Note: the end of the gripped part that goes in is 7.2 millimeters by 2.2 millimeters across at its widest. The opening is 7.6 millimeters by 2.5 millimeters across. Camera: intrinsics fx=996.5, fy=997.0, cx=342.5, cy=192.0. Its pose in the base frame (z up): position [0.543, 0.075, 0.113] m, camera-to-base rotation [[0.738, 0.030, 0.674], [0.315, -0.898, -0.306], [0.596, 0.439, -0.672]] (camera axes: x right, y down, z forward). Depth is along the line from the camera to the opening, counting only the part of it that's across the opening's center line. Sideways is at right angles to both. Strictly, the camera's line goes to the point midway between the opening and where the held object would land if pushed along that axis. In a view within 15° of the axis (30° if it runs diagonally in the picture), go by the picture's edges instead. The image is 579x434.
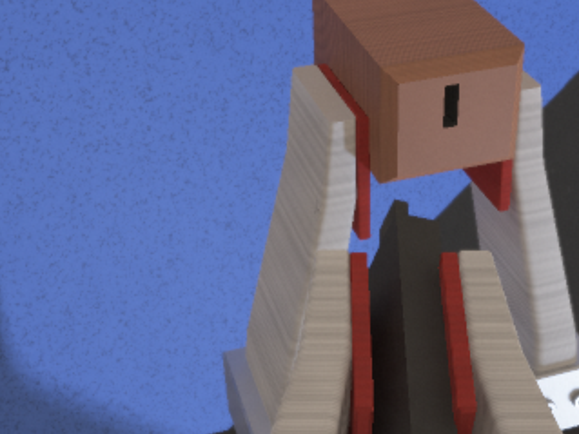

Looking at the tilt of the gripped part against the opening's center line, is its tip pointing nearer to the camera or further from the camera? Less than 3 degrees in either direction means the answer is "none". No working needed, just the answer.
none
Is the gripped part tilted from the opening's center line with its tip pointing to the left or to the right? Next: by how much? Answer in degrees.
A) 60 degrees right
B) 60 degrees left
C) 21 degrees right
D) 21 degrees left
C
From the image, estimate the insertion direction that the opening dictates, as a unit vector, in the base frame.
[0.29, 0.12, -0.95]
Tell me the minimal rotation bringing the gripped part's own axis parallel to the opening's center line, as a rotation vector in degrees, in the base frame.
[-17, 11, -4]
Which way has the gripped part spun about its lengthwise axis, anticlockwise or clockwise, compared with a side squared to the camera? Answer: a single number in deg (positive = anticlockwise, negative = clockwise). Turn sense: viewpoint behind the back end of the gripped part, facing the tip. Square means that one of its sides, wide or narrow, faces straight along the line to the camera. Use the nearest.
-22
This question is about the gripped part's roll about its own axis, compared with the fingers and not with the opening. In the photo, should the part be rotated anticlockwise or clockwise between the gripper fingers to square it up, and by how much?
It should be rotated 16° anticlockwise between the fingers.
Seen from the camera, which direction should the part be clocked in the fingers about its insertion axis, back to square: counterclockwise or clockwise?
counterclockwise
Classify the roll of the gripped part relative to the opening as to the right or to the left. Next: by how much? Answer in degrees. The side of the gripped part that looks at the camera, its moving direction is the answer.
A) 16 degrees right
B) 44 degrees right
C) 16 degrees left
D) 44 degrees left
A
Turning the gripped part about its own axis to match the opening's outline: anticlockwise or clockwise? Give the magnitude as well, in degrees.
anticlockwise, 16 degrees
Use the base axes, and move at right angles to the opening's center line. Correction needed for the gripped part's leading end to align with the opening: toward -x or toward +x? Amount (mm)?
+x, 8.8 mm
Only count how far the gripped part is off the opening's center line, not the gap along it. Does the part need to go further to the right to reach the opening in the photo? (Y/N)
Y
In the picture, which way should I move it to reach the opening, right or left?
right
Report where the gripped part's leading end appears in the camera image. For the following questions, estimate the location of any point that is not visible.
(393, 215)
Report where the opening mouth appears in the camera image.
(451, 106)
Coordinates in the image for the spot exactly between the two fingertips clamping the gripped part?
(398, 306)
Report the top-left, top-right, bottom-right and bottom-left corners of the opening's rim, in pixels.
(444, 85), (459, 83), (457, 125), (442, 128)
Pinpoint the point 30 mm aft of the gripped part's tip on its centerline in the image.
(404, 384)
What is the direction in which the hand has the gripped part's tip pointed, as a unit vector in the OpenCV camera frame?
[-0.01, -0.71, 0.71]
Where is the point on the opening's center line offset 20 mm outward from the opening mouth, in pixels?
(507, 168)
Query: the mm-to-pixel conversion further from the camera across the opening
5.1
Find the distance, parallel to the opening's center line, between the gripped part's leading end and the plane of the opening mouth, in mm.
12.8 mm
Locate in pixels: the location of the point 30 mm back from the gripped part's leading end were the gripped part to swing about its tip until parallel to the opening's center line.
(477, 343)
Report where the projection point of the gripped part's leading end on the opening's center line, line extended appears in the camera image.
(485, 144)
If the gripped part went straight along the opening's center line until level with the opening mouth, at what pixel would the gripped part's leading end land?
(364, 172)
